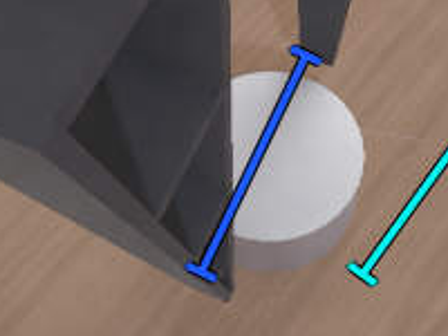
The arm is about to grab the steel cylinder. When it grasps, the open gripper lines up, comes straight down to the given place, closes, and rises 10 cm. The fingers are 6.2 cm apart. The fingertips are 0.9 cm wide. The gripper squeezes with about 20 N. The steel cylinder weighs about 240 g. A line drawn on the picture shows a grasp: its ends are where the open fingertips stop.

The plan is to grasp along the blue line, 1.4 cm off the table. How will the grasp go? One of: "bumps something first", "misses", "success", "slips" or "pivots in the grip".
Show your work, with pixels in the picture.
Open fingertips: (201, 272) and (306, 55)
Way in: clear.
The fingers overlap it by 0.8 cm from their tips.
Width at the pads: 4.2 cm
Once gripped, the pads press on it head-on.
Weight: about 240 g
Center of mass: (270, 170), 0.4 cm horizontally from the middle of where it's gripped
The pads can hold that.
Answer: success
